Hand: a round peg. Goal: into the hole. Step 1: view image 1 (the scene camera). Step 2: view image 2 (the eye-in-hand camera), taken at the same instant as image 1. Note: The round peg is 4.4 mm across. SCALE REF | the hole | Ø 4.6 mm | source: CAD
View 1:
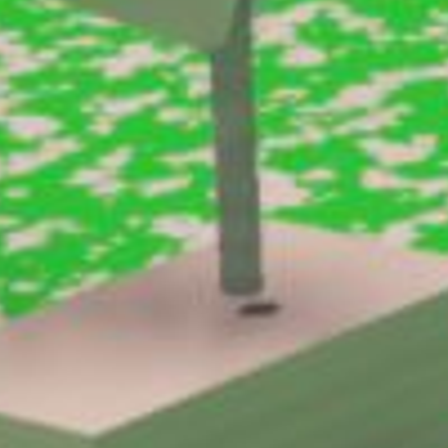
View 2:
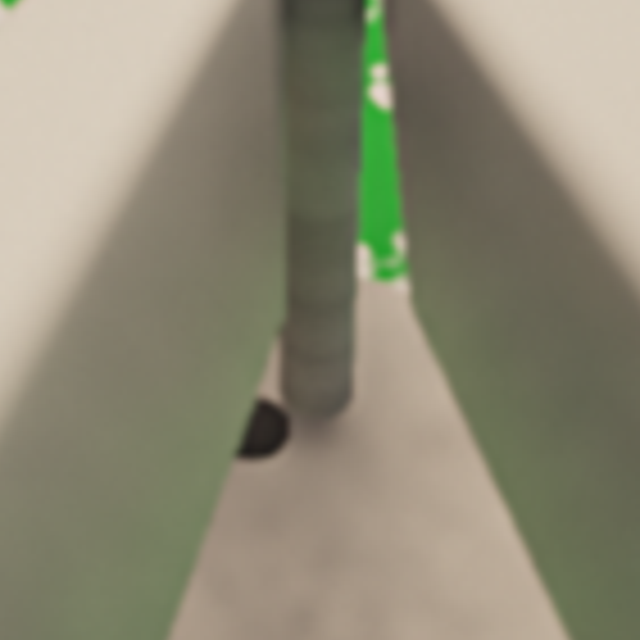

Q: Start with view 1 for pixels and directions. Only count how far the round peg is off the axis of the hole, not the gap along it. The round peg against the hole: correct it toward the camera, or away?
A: away
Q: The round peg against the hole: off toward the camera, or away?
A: toward the camera
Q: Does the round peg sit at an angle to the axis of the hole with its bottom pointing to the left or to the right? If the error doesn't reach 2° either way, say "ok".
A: Left
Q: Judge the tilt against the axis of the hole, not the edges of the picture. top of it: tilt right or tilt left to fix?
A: left
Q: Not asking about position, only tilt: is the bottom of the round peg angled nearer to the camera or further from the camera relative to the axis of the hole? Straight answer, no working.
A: Further
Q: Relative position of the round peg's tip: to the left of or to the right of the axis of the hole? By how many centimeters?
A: Left, 0.15 cm
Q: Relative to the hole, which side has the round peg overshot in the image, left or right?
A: Left
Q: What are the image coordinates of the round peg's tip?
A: [242, 291]
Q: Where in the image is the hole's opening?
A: [259, 309]
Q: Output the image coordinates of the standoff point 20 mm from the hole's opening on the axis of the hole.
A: [241, 122]
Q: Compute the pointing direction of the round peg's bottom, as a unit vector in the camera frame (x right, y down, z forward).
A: [0.00, 0.94, 0.33]
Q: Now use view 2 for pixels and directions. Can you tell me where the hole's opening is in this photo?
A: [253, 428]
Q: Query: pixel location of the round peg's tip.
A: [316, 393]
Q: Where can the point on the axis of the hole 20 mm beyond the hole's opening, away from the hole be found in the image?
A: [230, 221]
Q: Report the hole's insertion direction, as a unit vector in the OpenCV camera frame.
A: [0.10, 0.72, 0.68]
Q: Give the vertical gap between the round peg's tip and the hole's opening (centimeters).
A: 0.33 cm
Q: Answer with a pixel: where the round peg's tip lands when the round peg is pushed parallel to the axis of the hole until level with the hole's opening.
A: [319, 424]
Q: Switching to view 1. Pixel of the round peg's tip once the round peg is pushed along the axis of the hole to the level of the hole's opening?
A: [245, 322]
